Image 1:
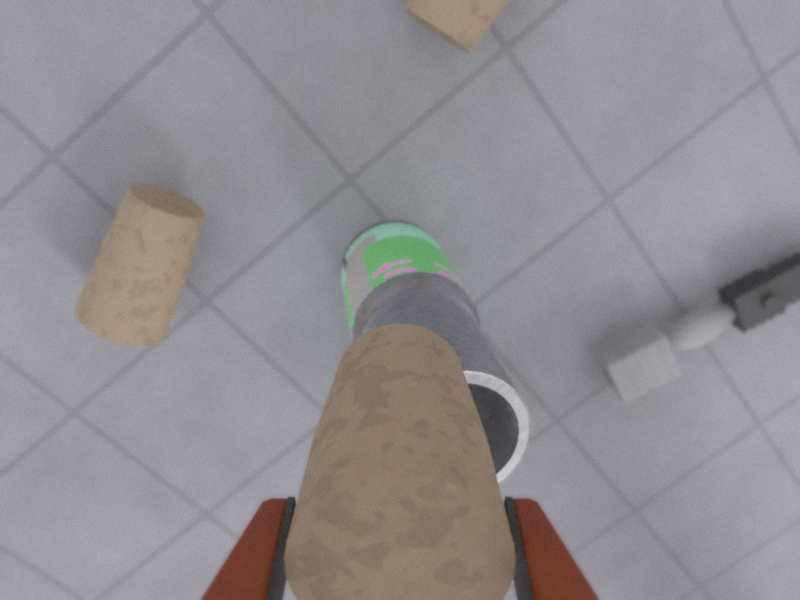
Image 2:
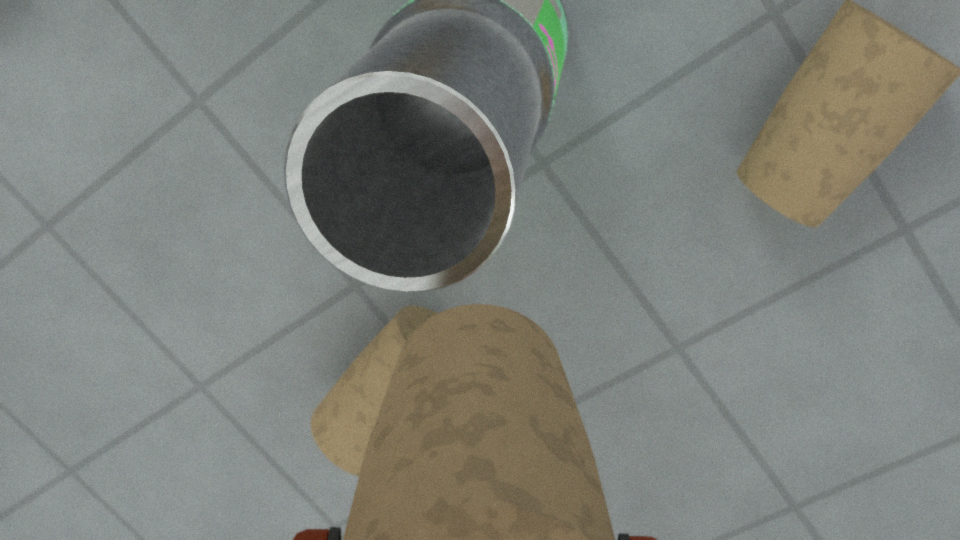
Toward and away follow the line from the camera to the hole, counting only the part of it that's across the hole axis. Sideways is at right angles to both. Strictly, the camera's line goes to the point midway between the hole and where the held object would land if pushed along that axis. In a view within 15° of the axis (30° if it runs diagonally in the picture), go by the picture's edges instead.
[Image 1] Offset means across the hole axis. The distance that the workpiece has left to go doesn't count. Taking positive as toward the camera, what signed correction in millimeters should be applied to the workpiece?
-23 mm

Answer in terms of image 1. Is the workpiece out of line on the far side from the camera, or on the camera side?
On the camera side, 23 mm.

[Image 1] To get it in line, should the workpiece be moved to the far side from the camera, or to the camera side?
To the far side from the camera, 23 mm.

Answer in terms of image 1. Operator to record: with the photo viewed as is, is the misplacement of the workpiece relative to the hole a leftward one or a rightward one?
Leftward

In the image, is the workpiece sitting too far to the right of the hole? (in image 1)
No

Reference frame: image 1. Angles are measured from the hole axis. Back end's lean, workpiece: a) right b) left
b

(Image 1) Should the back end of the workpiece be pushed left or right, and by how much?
Right, 8°
